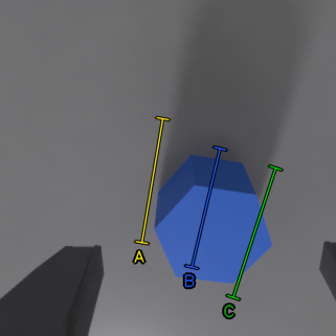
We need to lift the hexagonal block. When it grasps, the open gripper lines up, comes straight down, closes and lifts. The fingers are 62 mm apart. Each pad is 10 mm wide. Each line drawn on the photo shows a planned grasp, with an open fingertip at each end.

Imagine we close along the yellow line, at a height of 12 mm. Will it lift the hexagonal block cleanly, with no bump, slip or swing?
No
